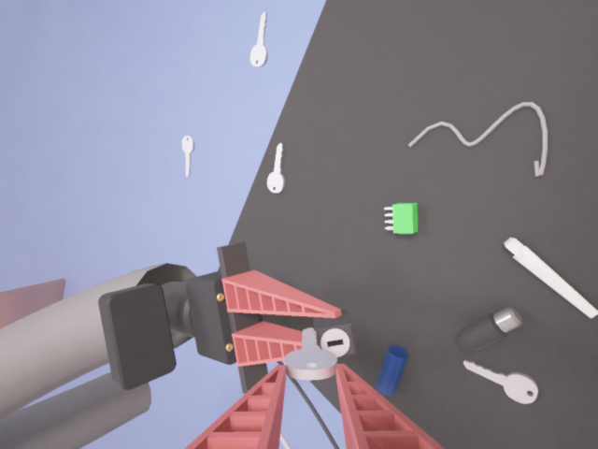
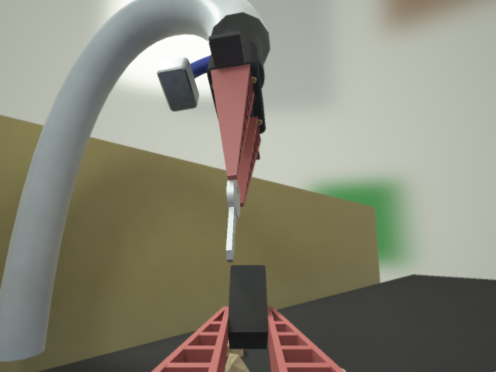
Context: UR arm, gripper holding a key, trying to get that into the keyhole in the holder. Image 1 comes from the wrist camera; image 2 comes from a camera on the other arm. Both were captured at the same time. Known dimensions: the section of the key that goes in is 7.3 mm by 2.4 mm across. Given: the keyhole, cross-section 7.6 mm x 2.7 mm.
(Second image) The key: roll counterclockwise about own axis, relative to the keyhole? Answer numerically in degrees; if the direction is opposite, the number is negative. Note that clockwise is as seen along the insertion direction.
-9
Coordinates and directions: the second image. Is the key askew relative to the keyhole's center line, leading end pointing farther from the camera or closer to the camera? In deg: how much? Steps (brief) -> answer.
Leading end at (230, 260)
30 mm back along its center line: (233, 208)
If it were straight, that would be at (232, 208)
The difference has a component of 0.3 px closer to the camera
At about 1.34 px/mm, that's 0.3 / 1.34 = 0.2 mm
Its back end leans asin(0.2 / 30) = 0° that way
So: 0°
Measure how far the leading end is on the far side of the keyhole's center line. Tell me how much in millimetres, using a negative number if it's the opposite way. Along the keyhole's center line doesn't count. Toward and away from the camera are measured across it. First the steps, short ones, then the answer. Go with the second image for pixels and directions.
The second image: leading end at (230, 260), keyhole at (248, 274)
The first image: leading end at (310, 330), keyhole at (335, 343)
Let g be the gap along the axis, d the offset away from the second image's camera, and s the offset to the right in the second image
s ≈ -8.0 mm
In the second image it looks 5.5 mm out along the axis: 0.87 g - 0.49 d - 0.02 s = 5.5
In the first image it looks -9.9 mm across the axis (right is positive): 1.0 d = -9.9
Solving: g = 0.6 mm, d = -9.9 mm
So: -9.9
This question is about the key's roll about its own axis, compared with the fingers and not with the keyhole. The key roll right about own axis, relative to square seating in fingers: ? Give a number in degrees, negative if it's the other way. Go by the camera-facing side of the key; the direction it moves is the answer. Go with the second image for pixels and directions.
0
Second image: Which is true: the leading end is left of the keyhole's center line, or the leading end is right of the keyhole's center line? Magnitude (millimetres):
8.0 mm left
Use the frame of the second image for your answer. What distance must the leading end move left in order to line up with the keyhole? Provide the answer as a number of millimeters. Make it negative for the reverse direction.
-8.0
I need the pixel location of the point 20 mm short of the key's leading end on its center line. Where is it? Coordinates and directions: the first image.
(310, 346)
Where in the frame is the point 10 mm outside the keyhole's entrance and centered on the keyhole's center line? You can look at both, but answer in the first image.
(336, 350)
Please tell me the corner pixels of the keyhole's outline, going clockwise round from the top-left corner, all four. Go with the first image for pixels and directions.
(326, 341), (342, 338), (343, 344), (327, 347)
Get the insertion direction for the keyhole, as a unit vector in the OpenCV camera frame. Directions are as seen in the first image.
[0.03, -0.02, 1.00]
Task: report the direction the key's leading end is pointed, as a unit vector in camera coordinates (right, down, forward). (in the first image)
[0.03, -0.03, 1.00]
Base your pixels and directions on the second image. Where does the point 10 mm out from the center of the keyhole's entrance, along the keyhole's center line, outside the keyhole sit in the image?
(248, 255)
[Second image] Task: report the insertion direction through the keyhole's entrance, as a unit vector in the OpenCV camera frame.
[0.00, 0.70, -0.72]
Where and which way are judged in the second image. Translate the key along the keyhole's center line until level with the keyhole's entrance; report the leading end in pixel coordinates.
(230, 262)
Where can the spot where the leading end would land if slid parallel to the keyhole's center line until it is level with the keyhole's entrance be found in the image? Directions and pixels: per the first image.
(310, 330)
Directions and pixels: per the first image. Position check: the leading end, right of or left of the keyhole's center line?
left
